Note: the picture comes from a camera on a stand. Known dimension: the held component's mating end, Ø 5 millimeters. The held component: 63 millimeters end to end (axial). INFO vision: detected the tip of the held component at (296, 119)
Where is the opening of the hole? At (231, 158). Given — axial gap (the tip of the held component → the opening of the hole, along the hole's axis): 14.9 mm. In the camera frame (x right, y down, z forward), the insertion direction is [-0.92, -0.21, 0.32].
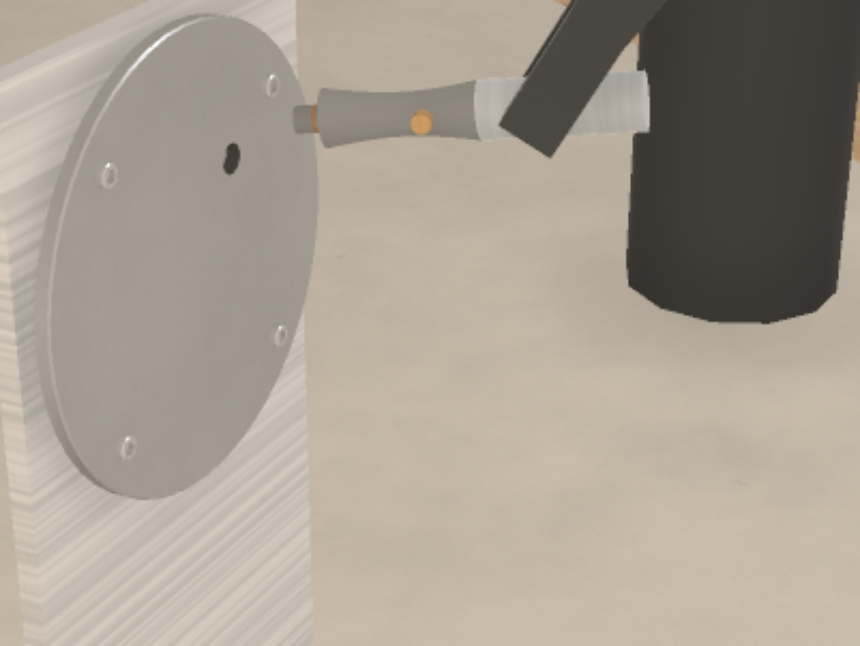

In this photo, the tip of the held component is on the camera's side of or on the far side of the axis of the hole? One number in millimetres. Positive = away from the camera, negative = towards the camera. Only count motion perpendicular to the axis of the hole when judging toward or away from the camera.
-6

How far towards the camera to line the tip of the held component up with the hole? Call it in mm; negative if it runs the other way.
-6

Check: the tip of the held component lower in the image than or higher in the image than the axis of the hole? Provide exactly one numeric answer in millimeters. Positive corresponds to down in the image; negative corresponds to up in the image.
-9

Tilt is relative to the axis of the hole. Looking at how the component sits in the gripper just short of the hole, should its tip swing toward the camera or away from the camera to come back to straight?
Its tip should swing 13° away from the camera.

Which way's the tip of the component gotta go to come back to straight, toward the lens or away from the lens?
Away
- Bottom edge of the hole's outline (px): (228, 174)
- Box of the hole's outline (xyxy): [223, 143, 239, 174]
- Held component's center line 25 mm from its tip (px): (432, 112)
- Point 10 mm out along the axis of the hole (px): (278, 168)
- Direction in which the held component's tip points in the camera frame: [-0.99, 0.03, 0.12]
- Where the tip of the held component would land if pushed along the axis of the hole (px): (224, 106)
